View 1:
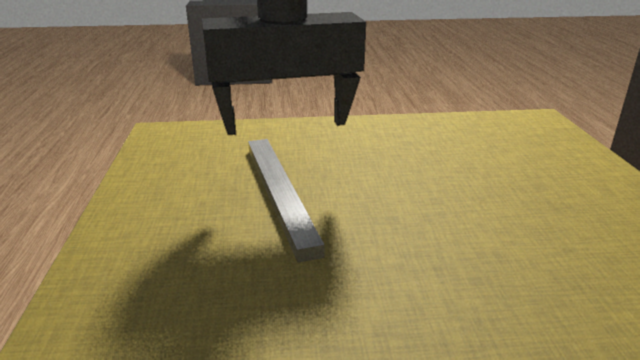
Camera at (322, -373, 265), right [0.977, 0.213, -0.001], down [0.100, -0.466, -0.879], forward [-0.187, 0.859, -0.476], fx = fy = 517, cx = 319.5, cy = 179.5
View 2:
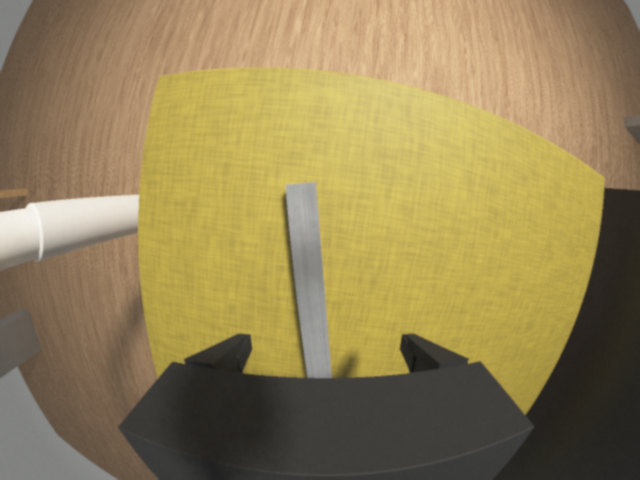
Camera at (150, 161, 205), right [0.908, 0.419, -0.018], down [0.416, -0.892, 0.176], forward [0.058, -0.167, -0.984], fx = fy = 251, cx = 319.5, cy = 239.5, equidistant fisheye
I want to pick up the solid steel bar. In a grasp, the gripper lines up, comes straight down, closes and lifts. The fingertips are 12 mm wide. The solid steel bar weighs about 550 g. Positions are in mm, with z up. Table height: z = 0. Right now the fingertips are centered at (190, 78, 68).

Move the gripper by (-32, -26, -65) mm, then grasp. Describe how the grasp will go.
It's held firmly, and lifts cleanly.

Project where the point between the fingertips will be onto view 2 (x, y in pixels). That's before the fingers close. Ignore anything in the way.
(280, 313)

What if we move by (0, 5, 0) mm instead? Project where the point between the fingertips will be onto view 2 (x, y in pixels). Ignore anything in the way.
(329, 338)

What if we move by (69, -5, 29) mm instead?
(419, 404)

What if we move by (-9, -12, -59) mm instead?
(310, 313)
